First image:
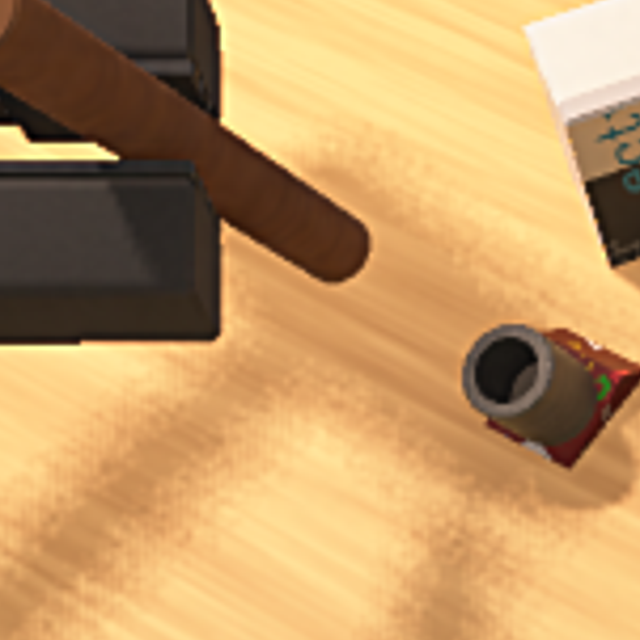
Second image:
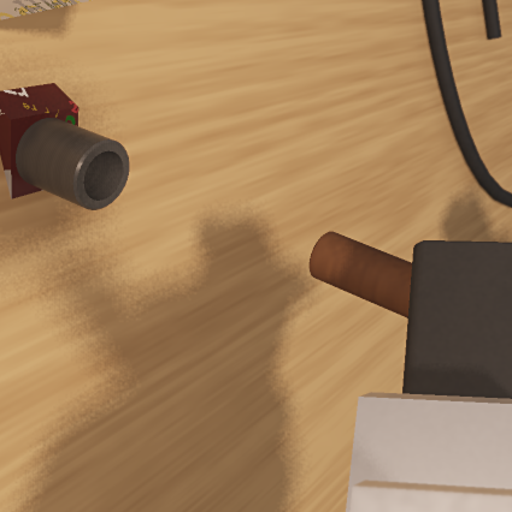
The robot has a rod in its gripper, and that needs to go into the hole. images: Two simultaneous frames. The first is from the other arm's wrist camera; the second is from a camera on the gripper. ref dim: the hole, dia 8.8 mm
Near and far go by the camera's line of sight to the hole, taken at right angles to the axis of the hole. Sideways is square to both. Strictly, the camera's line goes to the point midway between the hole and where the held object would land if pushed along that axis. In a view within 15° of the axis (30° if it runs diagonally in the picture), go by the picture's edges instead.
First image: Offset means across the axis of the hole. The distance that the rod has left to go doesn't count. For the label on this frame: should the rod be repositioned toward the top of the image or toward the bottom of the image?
Bottom

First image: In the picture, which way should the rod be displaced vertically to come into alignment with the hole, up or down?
Down

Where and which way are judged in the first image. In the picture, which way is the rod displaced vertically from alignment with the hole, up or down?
Up

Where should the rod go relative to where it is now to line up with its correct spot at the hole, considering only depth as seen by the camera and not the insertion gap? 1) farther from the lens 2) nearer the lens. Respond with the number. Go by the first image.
1
